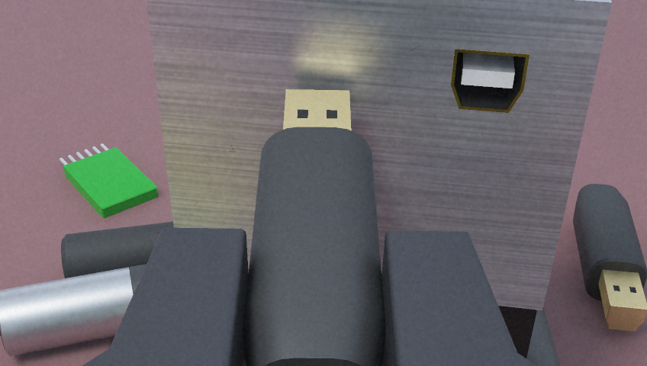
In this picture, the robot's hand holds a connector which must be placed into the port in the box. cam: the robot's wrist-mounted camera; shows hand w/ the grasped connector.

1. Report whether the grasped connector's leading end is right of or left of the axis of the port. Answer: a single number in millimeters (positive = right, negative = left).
-20.7
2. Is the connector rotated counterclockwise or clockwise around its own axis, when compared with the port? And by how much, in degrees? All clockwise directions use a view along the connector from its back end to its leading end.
Clockwise, 1°
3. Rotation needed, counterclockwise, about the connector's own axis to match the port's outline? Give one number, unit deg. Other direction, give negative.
1
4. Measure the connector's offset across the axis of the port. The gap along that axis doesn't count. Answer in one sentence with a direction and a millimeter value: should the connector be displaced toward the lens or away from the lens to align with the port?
It should be displaced 6.4 mm toward the lens.
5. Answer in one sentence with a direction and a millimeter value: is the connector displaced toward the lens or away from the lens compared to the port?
It is displaced 6.4 mm away from the lens.
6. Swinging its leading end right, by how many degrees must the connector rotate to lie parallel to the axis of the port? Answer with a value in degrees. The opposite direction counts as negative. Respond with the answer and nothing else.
9
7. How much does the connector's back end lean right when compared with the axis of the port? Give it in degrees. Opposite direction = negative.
9
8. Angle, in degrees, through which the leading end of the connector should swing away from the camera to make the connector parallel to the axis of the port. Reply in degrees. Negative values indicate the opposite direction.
3
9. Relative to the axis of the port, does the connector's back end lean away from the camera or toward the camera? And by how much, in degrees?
Away, 3°
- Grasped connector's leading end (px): (317, 112)
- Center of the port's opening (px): (487, 81)
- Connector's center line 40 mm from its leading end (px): (313, 360)
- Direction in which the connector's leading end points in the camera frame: [0.00, -0.63, 0.78]
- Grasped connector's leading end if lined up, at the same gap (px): (488, 91)
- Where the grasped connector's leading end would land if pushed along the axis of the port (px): (320, 103)
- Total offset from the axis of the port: 21.7 mm
